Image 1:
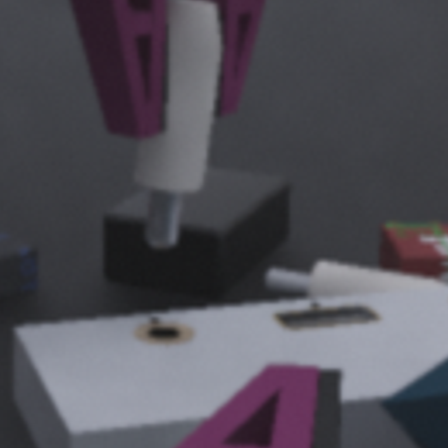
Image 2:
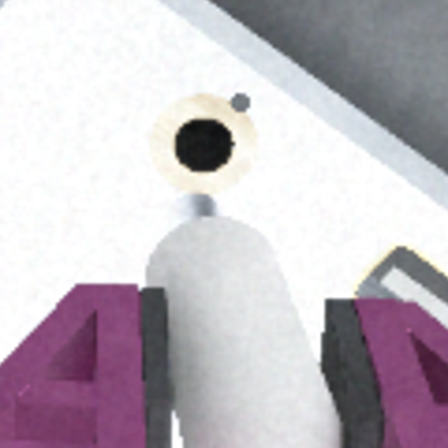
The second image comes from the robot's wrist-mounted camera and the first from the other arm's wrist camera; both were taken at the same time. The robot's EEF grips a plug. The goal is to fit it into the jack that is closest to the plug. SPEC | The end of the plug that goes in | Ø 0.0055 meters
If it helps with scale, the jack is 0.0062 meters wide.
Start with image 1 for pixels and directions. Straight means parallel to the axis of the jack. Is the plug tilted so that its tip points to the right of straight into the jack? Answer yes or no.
no

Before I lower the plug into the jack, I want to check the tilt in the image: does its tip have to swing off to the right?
Yes

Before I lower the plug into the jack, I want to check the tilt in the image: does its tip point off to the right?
No

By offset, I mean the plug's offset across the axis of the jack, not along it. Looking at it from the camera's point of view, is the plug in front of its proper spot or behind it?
front

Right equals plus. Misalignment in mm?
-1 mm

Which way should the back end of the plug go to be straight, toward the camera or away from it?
Toward the camera, by 3°.

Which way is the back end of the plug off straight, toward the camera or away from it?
Away from the camera, by 3°.
